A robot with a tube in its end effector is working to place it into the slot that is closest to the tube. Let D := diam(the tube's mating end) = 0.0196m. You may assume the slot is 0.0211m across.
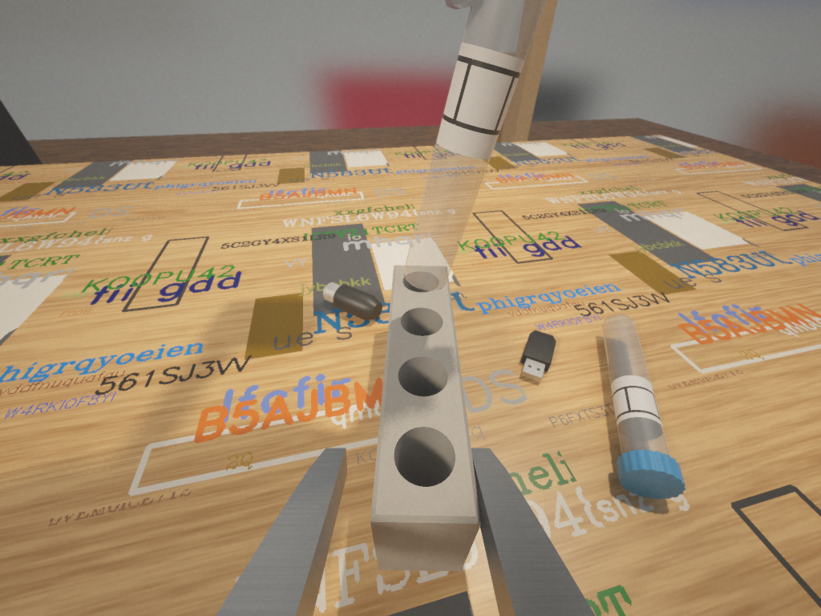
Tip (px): x=424, y=278
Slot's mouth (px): x=421, y=321
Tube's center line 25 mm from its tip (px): x=439, y=228
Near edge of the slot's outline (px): x=421, y=335
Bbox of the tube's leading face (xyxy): [405, 267, 443, 290]
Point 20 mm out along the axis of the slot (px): x=423, y=289
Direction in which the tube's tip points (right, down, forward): [-0.22, 0.77, 0.60]
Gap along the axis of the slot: 26.5 mm
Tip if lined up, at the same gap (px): x=423, y=277
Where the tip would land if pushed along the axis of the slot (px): x=422, y=322
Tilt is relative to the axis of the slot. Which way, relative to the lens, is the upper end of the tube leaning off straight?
Away from the lens
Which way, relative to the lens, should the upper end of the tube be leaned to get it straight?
Toward the lens
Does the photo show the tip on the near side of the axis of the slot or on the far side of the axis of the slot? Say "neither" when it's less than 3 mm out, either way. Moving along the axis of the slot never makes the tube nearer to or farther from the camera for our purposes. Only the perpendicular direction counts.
neither
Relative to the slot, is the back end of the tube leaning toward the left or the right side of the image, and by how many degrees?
Toward the right side, 12 degrees
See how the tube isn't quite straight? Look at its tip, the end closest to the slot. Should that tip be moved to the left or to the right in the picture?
Right
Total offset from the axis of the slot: 1.1 mm
